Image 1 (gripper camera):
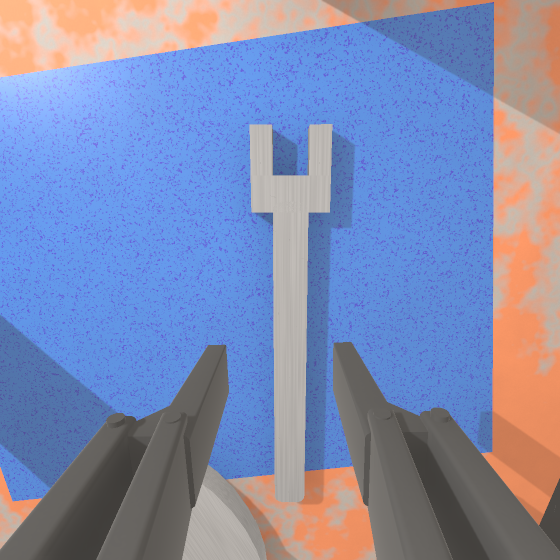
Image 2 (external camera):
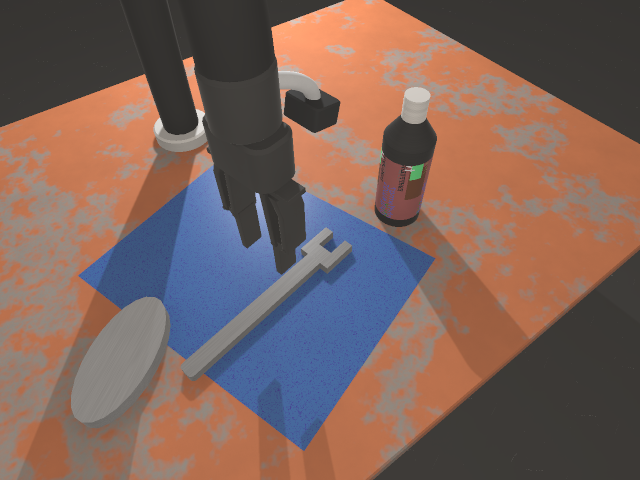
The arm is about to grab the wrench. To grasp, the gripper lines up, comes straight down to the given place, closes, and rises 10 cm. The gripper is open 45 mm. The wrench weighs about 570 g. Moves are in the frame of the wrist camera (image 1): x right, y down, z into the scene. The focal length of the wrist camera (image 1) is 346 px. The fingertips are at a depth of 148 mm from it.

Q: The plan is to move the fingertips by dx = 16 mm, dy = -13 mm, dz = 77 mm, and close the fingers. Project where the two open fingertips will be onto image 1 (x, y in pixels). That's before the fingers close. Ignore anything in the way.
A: (269, 318) and (339, 317)

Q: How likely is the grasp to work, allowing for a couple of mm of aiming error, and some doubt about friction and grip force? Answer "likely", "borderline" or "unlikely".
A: likely

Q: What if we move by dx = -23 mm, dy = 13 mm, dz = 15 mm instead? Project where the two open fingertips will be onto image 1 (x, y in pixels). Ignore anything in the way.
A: (183, 389) and (279, 387)

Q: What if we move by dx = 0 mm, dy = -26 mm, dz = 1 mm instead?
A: (228, 307) and (332, 304)
